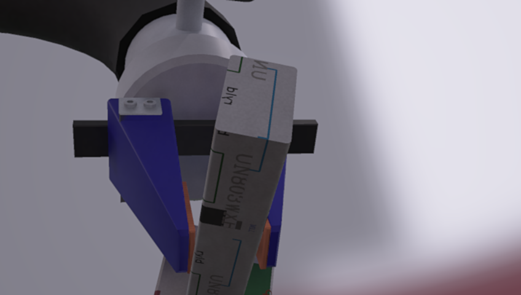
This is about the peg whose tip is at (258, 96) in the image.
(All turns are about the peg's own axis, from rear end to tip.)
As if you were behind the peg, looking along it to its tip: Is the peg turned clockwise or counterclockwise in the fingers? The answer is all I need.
counterclockwise
